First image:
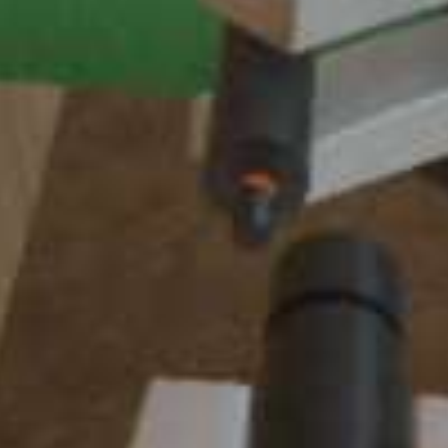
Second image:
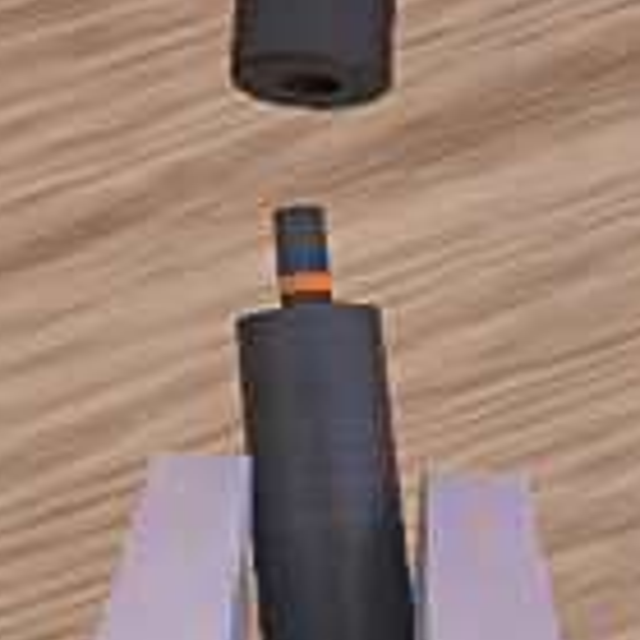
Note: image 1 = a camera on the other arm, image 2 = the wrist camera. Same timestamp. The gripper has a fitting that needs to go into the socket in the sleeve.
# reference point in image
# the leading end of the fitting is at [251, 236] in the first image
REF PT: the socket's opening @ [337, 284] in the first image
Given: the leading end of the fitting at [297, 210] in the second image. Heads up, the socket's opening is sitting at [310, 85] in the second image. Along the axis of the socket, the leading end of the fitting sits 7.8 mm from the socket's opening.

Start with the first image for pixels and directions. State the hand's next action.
Swing the fitting's tail end 8 degrees to the far side, pivoting on its tip. Shift the fitting 8.9 mm right and 0.8 mm to the near side. Then slide it straight in.
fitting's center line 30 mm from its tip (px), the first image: [266, 63]
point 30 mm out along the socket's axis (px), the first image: [344, 129]
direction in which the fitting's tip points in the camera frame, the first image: [-0.05, 0.52, -0.85]
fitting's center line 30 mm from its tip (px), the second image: [334, 597]
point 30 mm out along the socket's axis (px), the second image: [289, 479]
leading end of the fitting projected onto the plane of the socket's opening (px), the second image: [302, 119]
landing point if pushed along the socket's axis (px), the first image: [244, 282]

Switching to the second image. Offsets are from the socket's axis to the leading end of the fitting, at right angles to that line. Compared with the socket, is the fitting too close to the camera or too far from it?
Too far
